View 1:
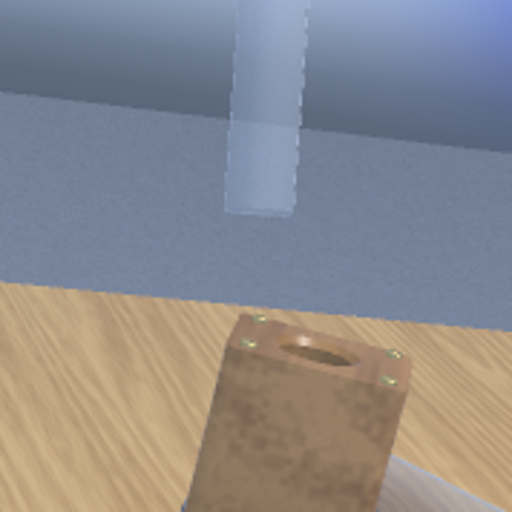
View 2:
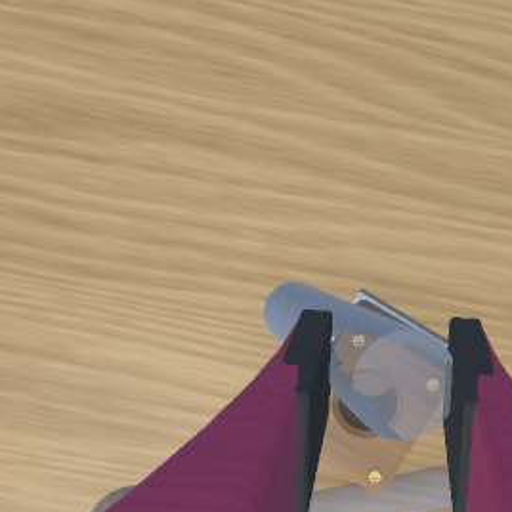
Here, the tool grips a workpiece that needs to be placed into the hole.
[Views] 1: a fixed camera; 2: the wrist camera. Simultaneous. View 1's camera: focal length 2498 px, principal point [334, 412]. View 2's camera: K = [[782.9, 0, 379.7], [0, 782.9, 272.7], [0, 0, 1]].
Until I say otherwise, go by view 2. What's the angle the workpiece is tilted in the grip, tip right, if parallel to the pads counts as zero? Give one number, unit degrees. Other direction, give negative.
-17
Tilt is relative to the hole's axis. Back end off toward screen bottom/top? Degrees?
Toward screen top, 2°
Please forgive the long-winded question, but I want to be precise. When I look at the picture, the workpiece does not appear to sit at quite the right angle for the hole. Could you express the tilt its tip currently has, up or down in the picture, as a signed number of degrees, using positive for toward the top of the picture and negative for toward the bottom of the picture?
-2°
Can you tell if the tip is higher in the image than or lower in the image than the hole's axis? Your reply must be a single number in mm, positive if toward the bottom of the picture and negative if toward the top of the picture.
-37
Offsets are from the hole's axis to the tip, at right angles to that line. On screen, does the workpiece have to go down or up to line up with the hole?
Down
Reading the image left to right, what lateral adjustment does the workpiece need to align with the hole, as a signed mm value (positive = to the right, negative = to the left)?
+19 mm
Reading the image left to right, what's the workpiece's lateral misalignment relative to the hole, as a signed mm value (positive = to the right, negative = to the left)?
-19 mm
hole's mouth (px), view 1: [316, 350]
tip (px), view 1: [258, 214]
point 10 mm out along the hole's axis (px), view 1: [326, 314]
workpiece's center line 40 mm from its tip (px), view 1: [270, 49]
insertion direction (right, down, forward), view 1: [-0.25, 0.93, 0.26]
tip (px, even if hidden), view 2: [293, 311]
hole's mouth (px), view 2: [367, 403]
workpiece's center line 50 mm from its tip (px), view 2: [330, 335]
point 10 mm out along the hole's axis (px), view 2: [366, 411]
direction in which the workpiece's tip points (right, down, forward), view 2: [-0.27, -0.06, 0.96]
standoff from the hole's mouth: 38 mm
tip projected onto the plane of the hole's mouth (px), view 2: [308, 293]
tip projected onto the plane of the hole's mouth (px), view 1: [221, 361]
